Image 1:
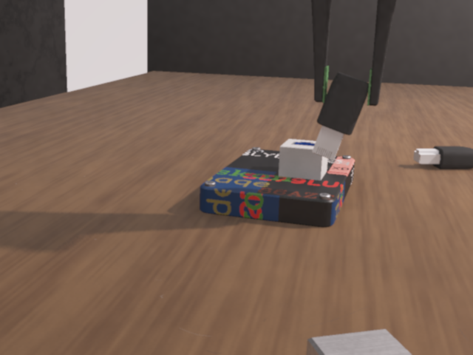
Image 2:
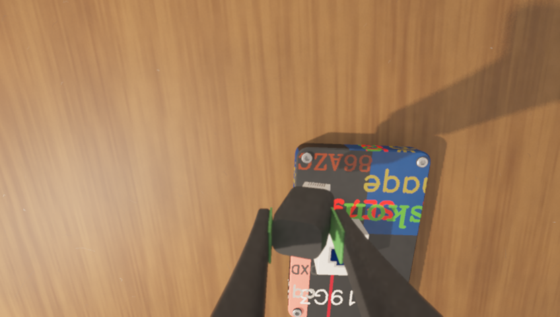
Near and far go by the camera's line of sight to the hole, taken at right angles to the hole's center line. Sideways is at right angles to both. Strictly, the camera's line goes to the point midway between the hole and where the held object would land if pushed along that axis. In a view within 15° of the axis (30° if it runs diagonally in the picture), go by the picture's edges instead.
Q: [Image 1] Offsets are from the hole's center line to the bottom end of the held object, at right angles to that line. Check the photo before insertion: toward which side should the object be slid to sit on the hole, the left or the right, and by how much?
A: The left, 10.1 mm
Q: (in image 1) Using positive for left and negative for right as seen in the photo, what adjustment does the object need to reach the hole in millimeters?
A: +10.1 mm
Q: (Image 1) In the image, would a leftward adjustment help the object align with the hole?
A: Yes
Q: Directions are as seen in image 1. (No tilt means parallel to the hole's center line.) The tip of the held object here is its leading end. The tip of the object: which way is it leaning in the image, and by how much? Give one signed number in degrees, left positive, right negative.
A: 17°
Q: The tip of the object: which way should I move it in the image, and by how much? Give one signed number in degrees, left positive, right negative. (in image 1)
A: -17°
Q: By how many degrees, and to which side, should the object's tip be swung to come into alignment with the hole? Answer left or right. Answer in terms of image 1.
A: 17 degrees, right
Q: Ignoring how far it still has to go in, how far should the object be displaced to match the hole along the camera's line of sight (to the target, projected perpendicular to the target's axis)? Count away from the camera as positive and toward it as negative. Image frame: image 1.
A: +37.0 mm
